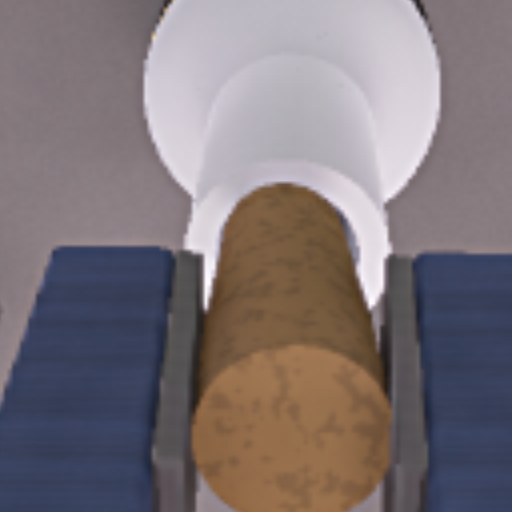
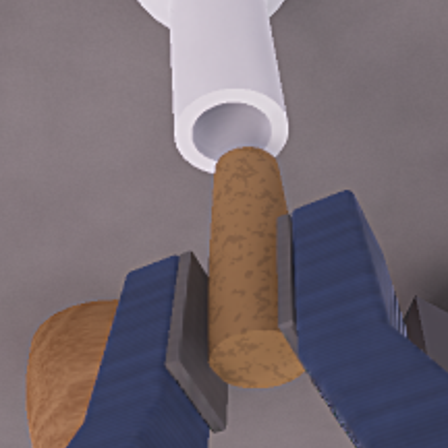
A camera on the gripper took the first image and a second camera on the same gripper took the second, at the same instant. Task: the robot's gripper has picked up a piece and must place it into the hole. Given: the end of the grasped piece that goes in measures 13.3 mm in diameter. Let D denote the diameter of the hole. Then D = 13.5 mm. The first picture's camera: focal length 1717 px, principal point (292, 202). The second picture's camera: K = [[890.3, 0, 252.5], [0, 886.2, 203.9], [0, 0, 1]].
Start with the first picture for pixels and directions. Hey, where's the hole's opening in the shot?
(287, 256)
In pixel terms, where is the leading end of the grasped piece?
(283, 238)
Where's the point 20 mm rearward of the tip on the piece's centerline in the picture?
(288, 331)
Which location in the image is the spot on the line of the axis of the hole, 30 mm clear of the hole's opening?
(283, 396)
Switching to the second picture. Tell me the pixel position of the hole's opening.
(231, 133)
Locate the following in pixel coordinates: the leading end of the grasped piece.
(246, 170)
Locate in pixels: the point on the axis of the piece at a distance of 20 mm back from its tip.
(253, 262)
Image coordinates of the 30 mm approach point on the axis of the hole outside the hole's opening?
(247, 269)
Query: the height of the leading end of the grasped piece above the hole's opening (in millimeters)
6
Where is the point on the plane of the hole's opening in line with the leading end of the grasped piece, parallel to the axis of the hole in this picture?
(243, 147)
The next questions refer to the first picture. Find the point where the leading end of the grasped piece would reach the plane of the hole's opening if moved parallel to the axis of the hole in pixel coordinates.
(284, 217)
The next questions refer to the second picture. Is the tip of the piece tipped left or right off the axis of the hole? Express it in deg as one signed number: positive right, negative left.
2
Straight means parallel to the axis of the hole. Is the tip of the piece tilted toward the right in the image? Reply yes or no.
yes
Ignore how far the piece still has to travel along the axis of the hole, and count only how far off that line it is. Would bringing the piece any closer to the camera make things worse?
No
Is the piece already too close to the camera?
No
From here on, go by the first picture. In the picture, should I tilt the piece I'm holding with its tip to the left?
No
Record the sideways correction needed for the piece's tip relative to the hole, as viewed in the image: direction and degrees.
Right, 2°
